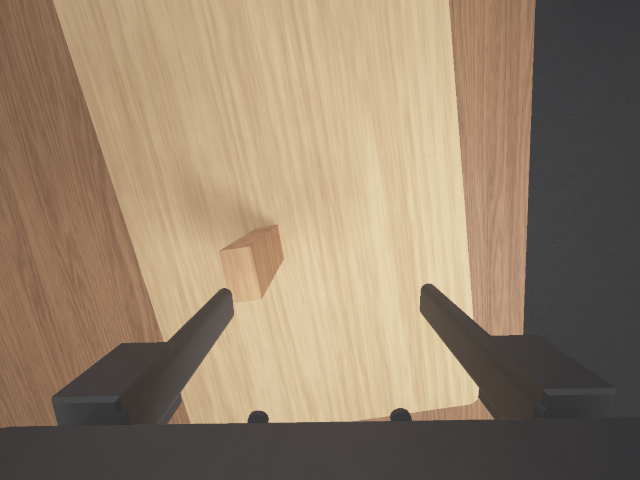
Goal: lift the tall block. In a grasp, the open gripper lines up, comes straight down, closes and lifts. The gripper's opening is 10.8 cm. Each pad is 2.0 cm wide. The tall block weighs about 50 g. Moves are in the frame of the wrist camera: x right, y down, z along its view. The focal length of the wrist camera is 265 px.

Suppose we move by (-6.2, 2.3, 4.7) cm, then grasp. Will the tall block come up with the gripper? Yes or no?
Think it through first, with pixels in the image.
Open fingertips: (173, 319) and (314, 316)
Their height above the table: 8.5 cm
Way in: clear.
Between the pads: nothing. They close 1.0 cm to the side of it.
Answer: No

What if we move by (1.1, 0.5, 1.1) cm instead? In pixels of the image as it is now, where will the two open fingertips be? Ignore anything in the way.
(257, 307) and (430, 303)

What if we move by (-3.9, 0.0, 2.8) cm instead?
(190, 293) and (346, 289)

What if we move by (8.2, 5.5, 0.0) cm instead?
(373, 397) and (560, 394)

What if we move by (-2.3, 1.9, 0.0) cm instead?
(195, 336) and (380, 332)

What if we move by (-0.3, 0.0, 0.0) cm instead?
(229, 303) and (414, 298)

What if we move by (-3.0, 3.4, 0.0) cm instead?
(182, 360) and (367, 356)

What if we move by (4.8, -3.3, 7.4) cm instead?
(316, 244) and (442, 241)
